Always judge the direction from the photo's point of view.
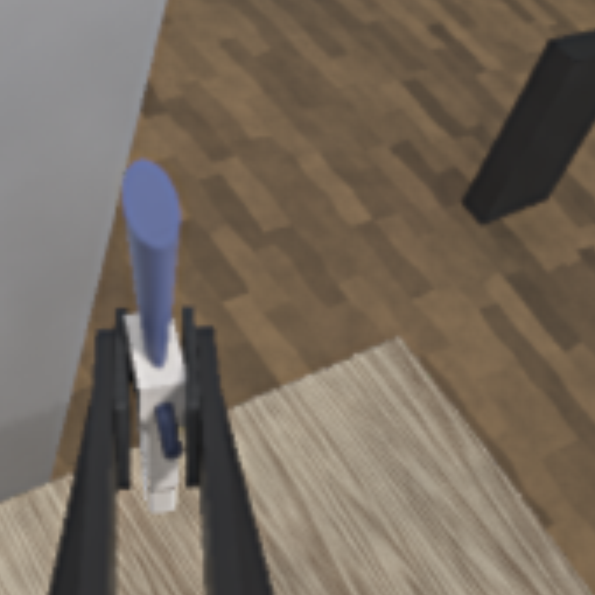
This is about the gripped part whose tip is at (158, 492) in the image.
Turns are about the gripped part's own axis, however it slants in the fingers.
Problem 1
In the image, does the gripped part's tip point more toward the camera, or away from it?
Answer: Away
